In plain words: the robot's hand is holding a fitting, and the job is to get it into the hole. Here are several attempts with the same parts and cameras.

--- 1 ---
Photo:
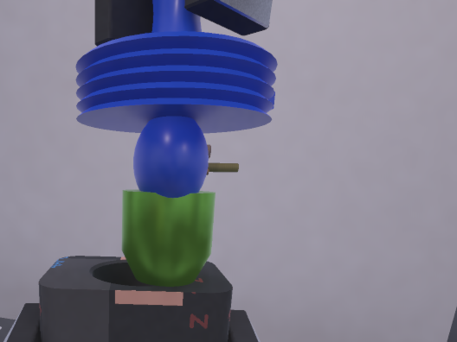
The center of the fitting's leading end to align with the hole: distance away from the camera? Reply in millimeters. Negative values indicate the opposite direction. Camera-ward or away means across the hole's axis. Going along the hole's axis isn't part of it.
8.4
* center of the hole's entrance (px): (138, 271)
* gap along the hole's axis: 0.3 mm

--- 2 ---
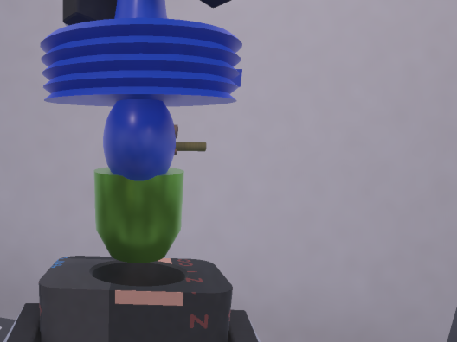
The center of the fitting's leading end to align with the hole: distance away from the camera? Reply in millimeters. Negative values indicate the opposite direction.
0.5
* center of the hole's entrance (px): (138, 271)
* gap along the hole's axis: 6.8 mm
